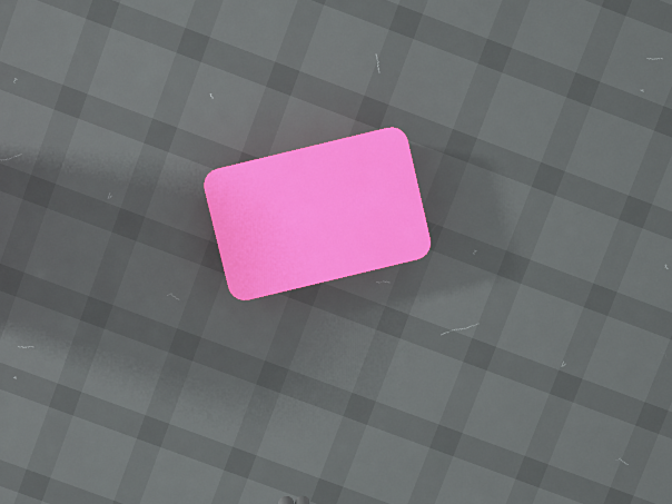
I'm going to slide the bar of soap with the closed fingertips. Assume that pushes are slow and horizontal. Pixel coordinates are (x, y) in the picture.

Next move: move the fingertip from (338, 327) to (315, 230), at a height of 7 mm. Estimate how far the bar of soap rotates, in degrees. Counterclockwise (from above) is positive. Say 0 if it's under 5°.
0

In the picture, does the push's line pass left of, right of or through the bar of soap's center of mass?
Through it

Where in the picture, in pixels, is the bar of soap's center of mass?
(314, 214)
